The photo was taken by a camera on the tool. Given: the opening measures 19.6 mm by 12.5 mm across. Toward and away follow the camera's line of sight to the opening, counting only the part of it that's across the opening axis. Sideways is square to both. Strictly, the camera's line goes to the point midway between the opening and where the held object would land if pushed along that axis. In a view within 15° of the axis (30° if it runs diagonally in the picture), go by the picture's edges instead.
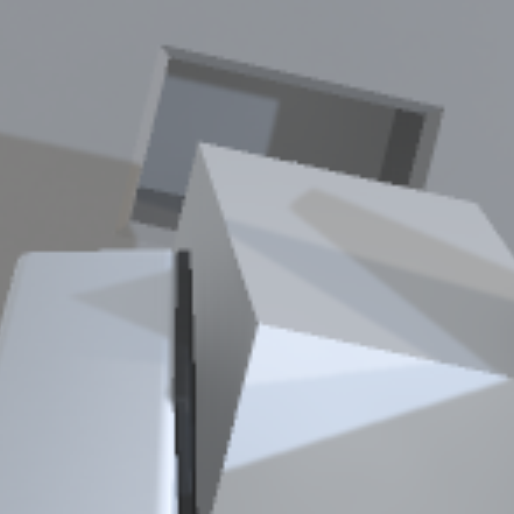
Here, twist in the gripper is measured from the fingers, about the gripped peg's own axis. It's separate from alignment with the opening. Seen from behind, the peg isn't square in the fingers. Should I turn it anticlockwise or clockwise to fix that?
anticlockwise
